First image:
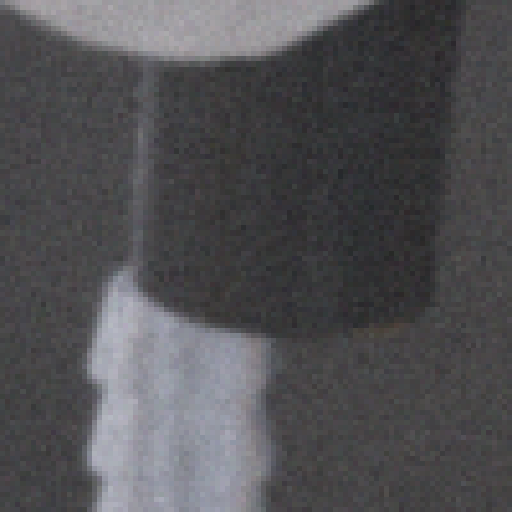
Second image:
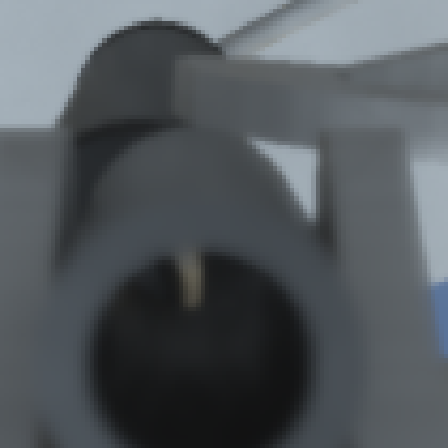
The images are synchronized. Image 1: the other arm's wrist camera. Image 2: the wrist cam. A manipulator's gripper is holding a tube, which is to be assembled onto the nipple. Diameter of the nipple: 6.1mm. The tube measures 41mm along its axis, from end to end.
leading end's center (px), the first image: (281, 295)
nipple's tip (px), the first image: (186, 282)
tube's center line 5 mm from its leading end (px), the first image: (294, 136)
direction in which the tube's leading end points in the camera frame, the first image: [-0.07, 0.92, 0.39]
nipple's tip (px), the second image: (132, 292)
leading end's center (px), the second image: (193, 233)
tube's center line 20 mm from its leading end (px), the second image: (196, 283)
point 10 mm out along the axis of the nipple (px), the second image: (126, 332)
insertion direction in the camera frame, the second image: [0.00, -0.08, 1.00]
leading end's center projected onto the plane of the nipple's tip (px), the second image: (193, 232)
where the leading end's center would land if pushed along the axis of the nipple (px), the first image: (281, 306)
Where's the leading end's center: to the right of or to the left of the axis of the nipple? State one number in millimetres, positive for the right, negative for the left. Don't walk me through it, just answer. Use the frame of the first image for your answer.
3.0
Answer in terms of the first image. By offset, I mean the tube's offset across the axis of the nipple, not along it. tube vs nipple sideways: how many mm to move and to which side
3.0 mm, left
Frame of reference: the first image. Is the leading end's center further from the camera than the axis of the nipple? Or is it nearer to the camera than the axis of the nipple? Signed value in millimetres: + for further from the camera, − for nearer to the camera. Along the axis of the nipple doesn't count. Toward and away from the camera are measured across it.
-2.3
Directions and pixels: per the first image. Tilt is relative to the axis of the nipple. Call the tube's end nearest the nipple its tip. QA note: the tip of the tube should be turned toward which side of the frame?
Right
